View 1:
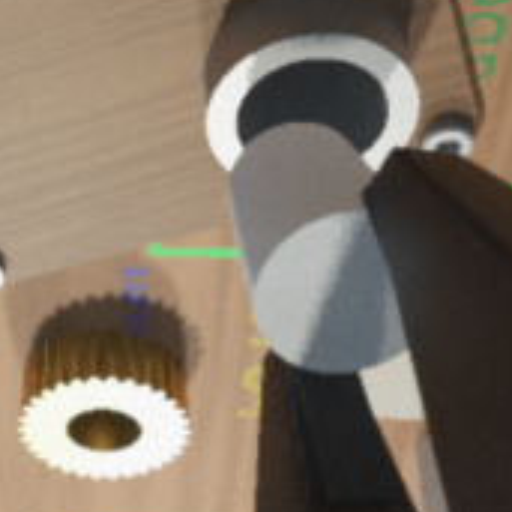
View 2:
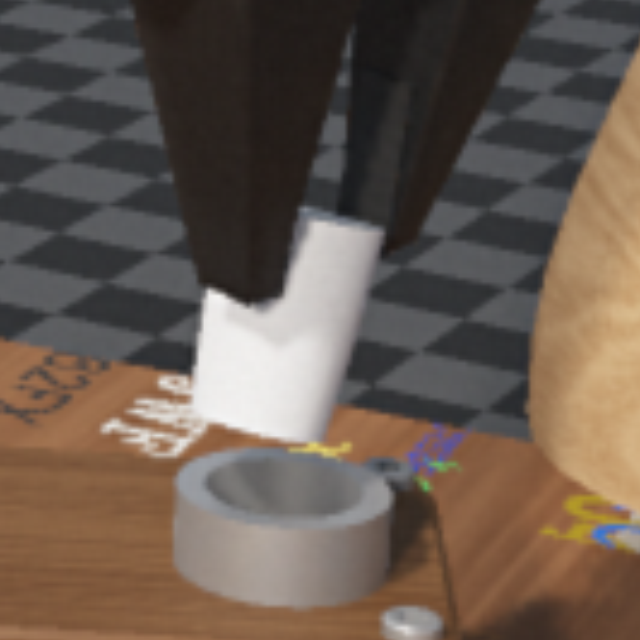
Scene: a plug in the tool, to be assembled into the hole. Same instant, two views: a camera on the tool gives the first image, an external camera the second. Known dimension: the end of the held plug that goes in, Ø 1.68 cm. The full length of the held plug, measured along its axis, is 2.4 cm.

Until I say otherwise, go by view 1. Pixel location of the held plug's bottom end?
(293, 183)

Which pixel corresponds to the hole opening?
(311, 119)

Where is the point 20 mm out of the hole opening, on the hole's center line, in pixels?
(333, 243)

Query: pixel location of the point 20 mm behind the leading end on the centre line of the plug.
(338, 273)

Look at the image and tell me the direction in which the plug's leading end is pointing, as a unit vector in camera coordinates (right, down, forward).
[0.00, -0.48, 0.88]

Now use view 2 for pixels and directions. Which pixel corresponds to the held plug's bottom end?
(256, 425)

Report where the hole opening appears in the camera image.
(283, 487)

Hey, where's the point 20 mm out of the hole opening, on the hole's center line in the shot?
(291, 315)

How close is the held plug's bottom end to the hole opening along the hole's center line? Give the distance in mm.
7.7 mm

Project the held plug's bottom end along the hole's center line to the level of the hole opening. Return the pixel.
(253, 491)

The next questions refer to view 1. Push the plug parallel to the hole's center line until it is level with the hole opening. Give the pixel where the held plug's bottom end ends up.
(286, 138)

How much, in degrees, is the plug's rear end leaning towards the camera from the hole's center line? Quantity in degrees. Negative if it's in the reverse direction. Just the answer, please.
15

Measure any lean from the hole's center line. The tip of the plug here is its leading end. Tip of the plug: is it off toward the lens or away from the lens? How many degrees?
Away from the lens, 15°

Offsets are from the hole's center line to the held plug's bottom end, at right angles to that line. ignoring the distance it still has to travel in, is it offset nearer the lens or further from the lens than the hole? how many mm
further from the lens, 2.2 mm

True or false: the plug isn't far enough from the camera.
False

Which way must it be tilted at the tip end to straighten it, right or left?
right
